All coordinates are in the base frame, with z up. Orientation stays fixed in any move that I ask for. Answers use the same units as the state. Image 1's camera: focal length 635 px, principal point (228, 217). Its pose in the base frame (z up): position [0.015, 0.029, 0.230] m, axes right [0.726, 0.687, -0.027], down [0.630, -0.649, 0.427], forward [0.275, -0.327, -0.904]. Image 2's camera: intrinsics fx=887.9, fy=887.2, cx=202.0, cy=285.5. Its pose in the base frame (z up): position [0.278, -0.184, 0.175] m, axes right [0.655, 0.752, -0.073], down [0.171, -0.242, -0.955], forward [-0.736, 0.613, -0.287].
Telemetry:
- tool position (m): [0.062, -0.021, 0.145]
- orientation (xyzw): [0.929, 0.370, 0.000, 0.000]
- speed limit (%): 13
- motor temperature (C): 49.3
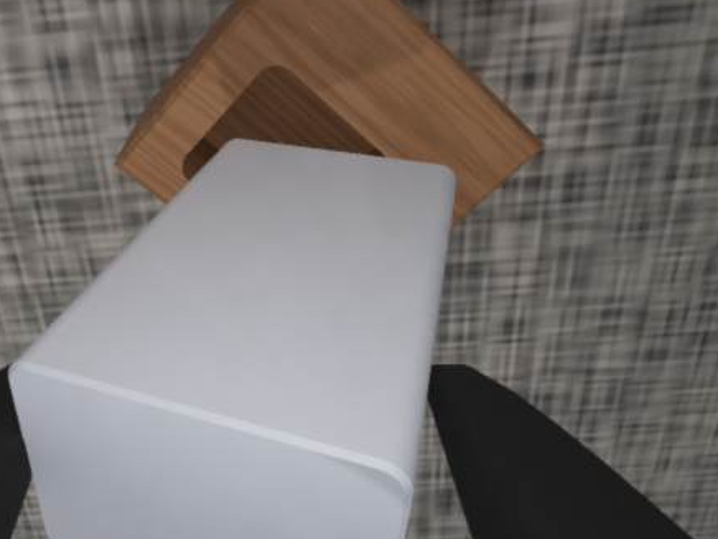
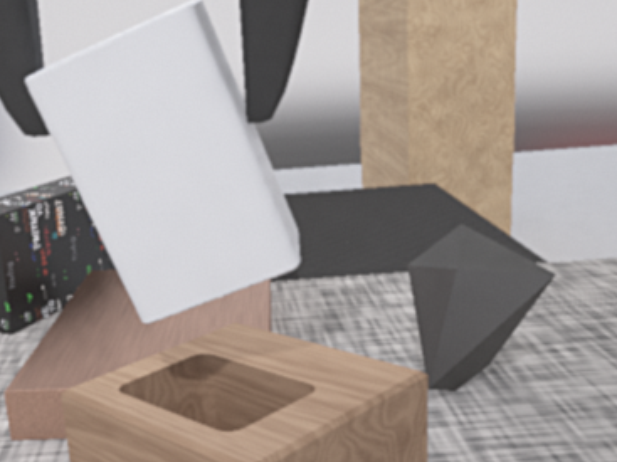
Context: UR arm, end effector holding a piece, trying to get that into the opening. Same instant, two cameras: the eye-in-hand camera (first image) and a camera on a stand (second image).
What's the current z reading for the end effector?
0.145
